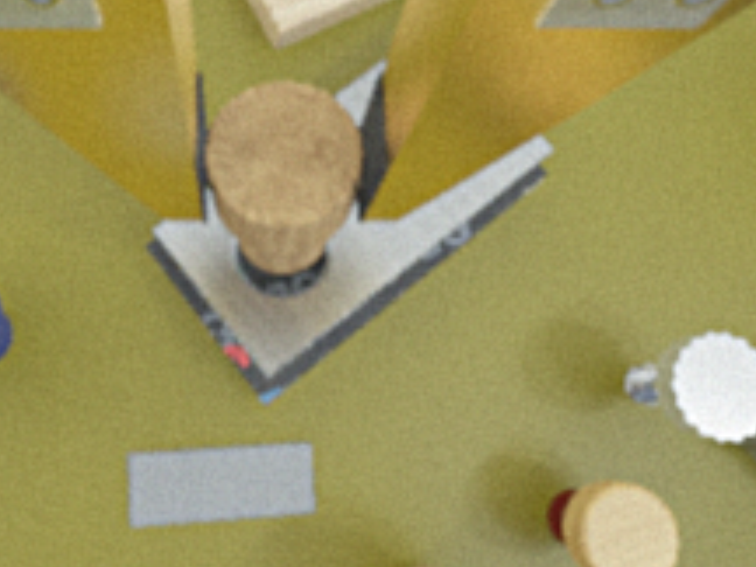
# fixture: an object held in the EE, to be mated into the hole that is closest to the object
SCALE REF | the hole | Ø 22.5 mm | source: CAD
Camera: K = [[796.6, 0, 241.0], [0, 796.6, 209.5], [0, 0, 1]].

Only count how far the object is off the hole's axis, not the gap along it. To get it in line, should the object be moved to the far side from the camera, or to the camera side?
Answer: To the camera side, 1.7 mm.

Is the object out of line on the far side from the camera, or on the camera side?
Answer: On the far side from the camera, 1.7 mm.

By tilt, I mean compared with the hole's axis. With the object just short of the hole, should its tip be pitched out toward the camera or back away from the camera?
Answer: Back away from the camera

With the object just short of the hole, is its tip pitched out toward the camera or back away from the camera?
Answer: Out toward the camera

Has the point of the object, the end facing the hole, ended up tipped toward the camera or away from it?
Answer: Toward the camera
